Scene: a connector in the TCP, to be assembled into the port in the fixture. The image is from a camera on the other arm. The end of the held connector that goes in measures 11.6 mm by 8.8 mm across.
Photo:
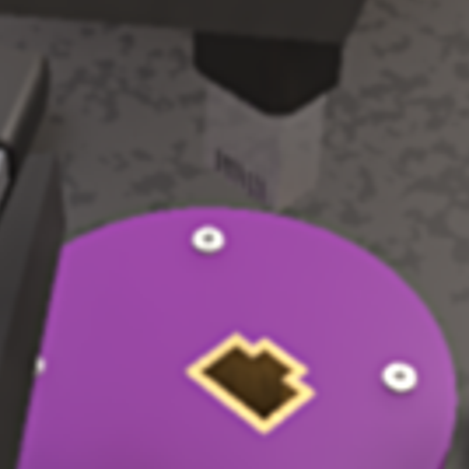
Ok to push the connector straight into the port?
Yes. It's lined up and straight, so guide it straight in.
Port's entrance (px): [249, 382]
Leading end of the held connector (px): [260, 177]
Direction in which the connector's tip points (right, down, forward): [-0.05, 0.71, 0.70]
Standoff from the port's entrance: 36.8 mm
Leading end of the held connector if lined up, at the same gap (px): [259, 178]
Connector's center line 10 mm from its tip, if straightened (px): [263, 110]
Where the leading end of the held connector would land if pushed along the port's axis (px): [251, 381]
